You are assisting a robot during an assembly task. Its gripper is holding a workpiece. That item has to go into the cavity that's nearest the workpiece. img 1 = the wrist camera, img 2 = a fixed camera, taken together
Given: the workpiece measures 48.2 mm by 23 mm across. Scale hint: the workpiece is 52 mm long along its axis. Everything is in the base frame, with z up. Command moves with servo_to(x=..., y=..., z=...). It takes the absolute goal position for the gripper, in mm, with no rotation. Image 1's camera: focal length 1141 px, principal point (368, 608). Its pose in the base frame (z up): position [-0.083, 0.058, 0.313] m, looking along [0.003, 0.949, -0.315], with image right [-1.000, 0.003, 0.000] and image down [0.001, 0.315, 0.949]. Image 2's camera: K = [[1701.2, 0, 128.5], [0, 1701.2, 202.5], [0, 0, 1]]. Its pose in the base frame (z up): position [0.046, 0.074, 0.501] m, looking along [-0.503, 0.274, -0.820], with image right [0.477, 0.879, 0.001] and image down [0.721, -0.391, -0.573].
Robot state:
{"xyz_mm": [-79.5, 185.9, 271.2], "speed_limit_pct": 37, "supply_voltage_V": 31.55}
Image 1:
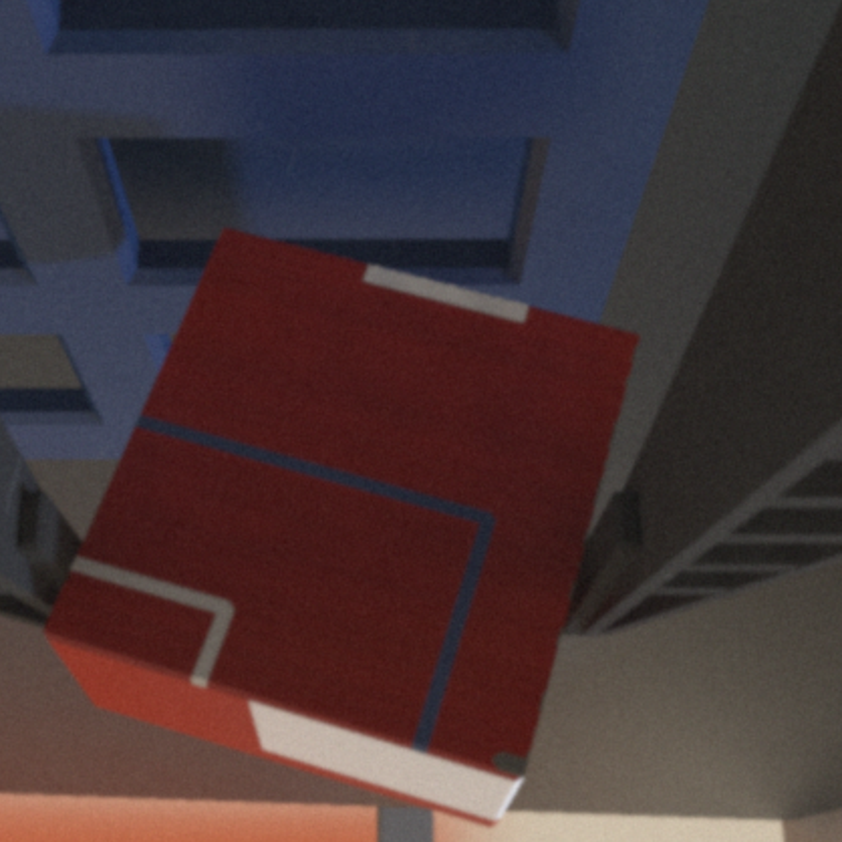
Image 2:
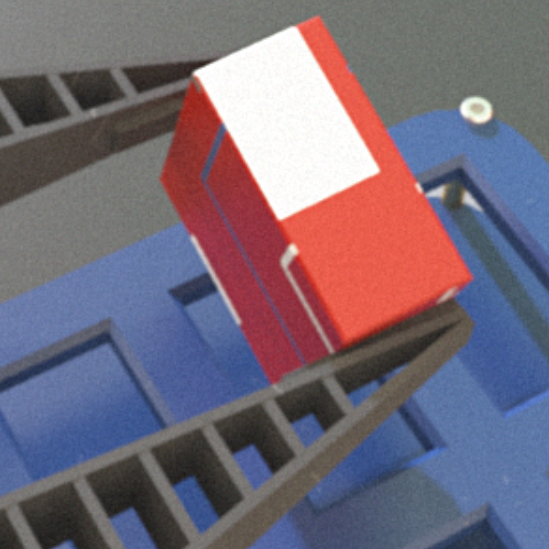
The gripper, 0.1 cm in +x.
servo_to(x=-78.5, y=185.9, z=271.2)
